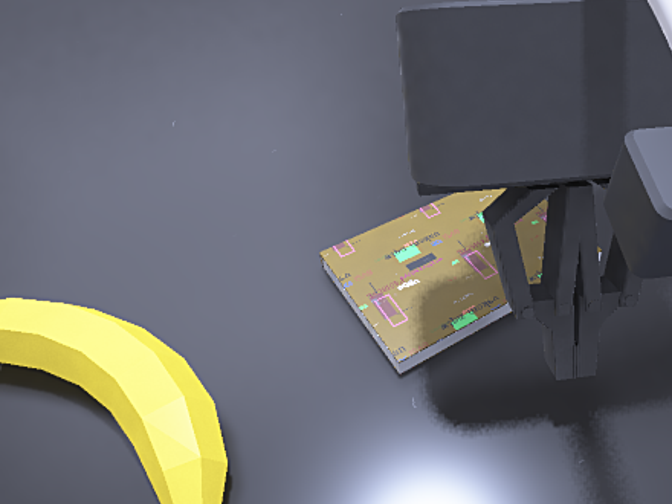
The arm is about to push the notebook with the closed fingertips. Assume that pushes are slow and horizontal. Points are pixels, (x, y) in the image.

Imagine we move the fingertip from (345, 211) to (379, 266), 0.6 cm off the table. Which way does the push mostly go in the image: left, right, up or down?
down

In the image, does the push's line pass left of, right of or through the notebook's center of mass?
Left of it

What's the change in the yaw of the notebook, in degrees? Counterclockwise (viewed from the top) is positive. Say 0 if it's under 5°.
19
